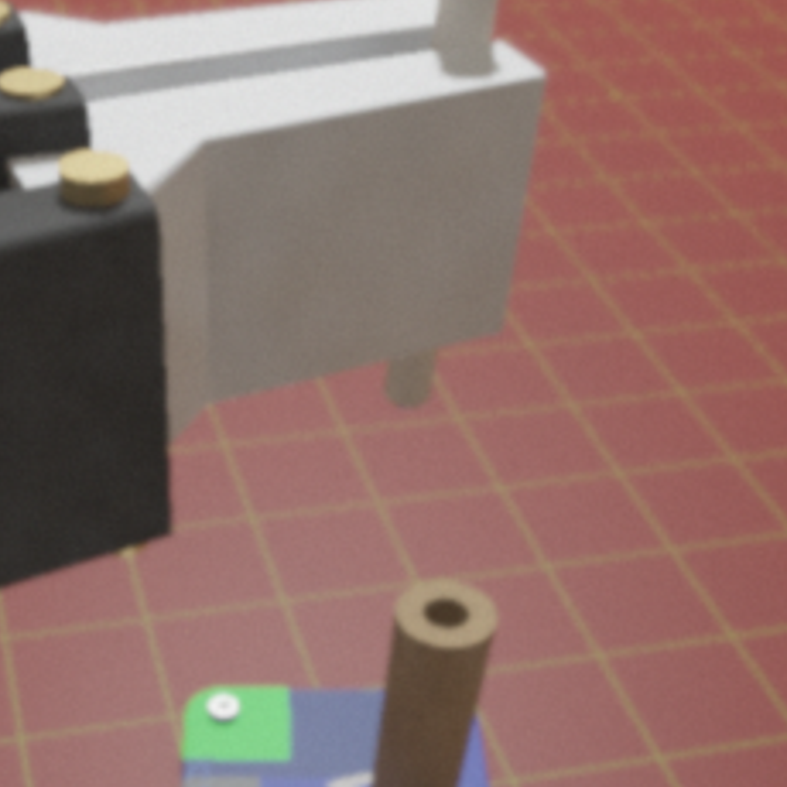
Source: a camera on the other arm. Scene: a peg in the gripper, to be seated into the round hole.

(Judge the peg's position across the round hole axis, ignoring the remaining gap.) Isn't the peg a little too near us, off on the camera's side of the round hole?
No

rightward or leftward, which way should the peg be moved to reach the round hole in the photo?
rightward
